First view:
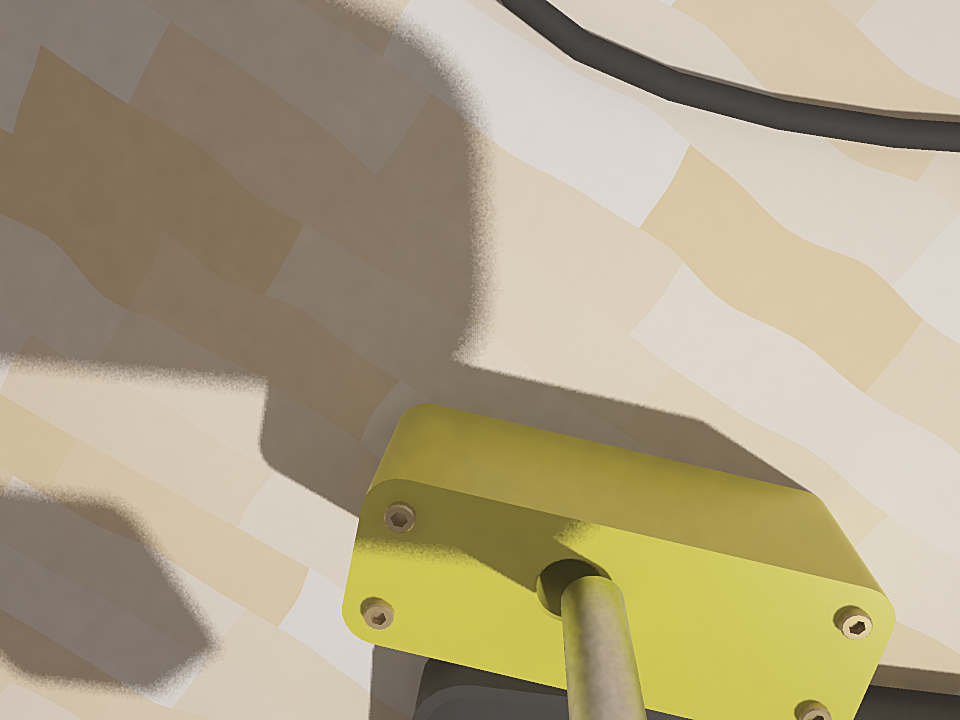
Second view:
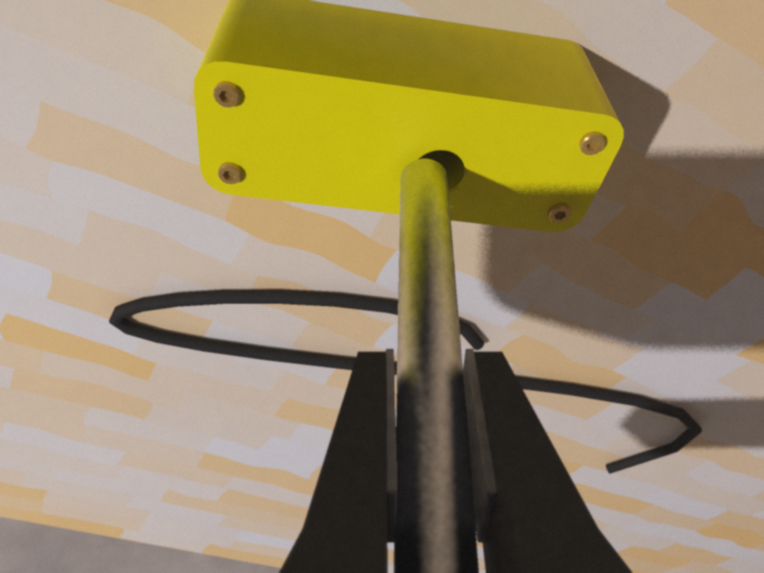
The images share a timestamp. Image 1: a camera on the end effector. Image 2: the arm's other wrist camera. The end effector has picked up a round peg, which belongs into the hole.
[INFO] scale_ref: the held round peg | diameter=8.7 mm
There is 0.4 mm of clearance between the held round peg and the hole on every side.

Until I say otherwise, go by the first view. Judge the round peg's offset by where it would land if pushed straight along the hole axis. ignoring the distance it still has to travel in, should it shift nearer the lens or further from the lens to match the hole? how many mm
nearer the lens, 1 mm

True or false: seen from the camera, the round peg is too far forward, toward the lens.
False

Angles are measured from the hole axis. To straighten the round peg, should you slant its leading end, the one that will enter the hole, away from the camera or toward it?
away

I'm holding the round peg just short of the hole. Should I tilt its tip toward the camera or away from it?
Away from the camera.

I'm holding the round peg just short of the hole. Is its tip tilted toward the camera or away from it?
Toward the camera.

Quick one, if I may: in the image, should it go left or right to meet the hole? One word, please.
left
